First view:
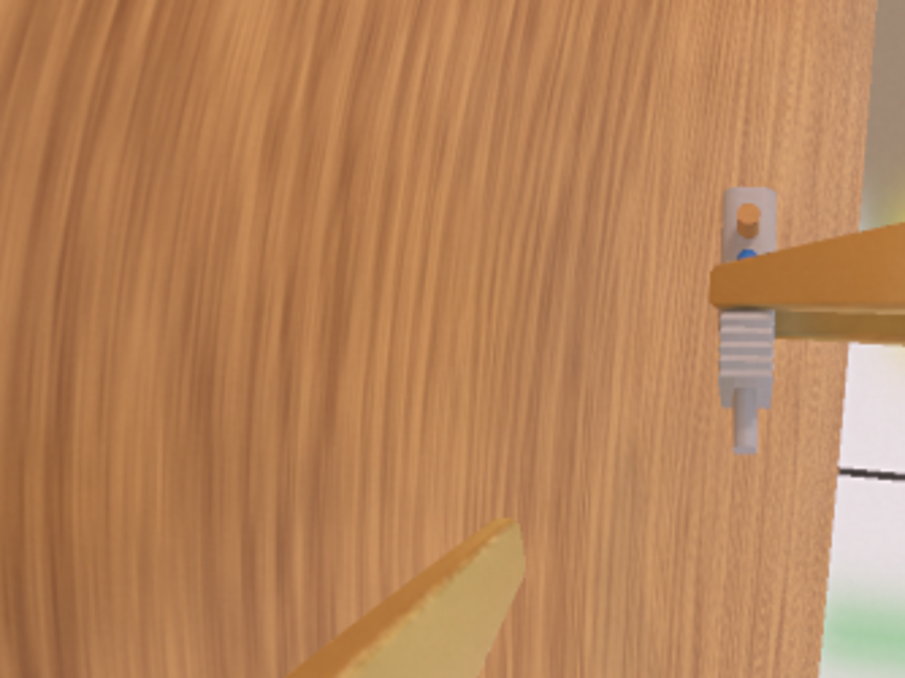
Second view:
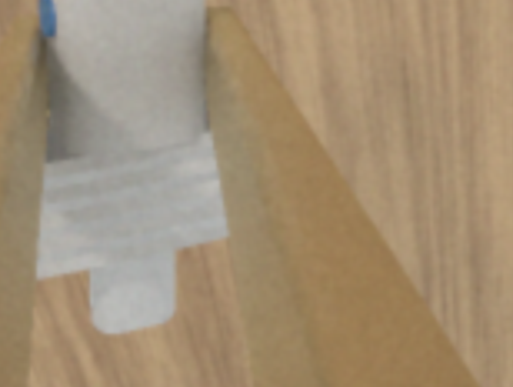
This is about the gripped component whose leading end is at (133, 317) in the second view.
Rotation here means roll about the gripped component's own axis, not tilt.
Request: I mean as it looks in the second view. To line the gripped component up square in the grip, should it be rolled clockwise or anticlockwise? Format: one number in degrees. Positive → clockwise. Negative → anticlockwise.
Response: 19
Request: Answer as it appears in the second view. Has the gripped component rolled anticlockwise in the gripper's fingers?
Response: yes
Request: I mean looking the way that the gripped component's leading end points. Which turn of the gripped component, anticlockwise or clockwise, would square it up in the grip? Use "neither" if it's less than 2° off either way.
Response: clockwise
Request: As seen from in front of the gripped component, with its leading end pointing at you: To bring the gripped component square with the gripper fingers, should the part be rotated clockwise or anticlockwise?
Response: anticlockwise
